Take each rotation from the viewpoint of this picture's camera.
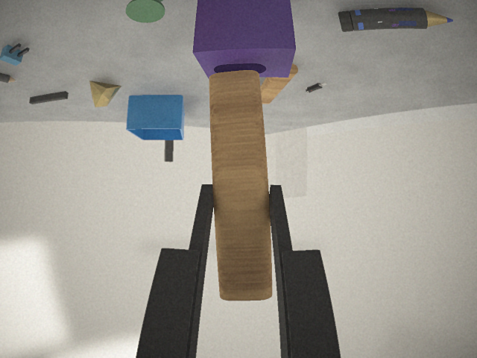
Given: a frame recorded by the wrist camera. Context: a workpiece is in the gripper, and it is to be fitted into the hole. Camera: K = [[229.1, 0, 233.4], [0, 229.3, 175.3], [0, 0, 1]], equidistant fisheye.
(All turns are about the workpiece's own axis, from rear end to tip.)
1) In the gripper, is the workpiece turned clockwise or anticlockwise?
anticlockwise
